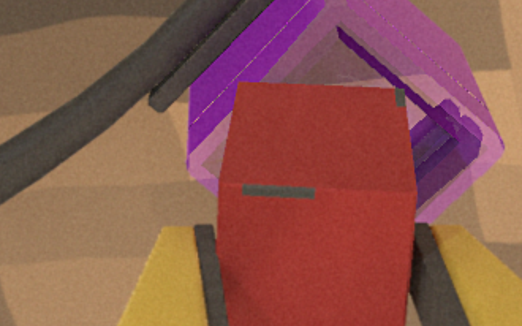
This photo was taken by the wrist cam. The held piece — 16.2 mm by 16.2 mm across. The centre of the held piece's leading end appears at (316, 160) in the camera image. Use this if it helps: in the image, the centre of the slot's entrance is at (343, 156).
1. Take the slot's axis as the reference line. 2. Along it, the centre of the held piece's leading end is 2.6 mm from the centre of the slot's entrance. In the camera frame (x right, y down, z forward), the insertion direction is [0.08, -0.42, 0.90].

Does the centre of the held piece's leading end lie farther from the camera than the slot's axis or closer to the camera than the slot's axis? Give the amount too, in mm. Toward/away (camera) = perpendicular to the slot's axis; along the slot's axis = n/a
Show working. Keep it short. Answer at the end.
Tip at (316, 160), slot at (343, 156)
Gap along the axis ≈ 2.6 mm
Pushed straight in, it lands at (314, 150)
Its miss has a component of 10.7 px closer to the camera
Scale that way ≈ 8.98 px/mm
Offset = 10.7 / 8.98 = 1.2 mm
=> 1.2 mm closer
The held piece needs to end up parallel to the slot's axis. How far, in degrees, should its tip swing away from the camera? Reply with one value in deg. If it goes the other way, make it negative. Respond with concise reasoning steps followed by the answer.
If it were straight, the held piece would be seen about 23° from end-on
It's seen about 20° from end-on
Its rear end leans 23 - 20 = 3° closer to the camera, so its tip points farther from the camera
=> -3
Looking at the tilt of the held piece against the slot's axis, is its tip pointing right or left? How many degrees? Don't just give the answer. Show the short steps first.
Tip at (316, 160)
20 mm back along its center line: (313, 238)
If it were straight, that would be at (329, 248)
The difference has a component of 14.4 px left
At about 11.34 px/mm, that's 14.4 / 11.34 = 1.3 mm
Its rear end leans asin(1.3 / 20) = 4° that way, so its tip points right
=> 4 degrees right
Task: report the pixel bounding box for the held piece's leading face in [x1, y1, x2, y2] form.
[232, 80, 403, 239]
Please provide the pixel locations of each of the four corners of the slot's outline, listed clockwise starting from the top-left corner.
(340, 45), (462, 150), (346, 261), (225, 163)
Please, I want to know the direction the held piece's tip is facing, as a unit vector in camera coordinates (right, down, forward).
[0.16, -0.37, 0.91]
